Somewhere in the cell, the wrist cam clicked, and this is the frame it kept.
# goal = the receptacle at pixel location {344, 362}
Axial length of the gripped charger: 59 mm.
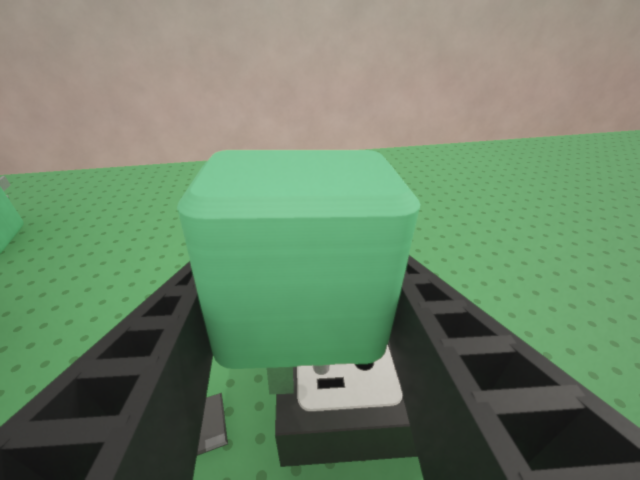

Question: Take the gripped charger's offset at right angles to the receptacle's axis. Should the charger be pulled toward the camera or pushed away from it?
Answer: pushed
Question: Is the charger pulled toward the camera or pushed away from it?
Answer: pulled
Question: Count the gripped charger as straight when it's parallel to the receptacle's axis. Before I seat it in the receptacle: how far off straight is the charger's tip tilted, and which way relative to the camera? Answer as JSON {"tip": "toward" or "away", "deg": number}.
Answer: {"tip": "toward", "deg": 3}
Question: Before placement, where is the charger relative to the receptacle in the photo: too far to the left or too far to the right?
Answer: It's too far to the left.
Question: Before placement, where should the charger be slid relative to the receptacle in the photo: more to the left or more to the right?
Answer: It should be slid more to the right.
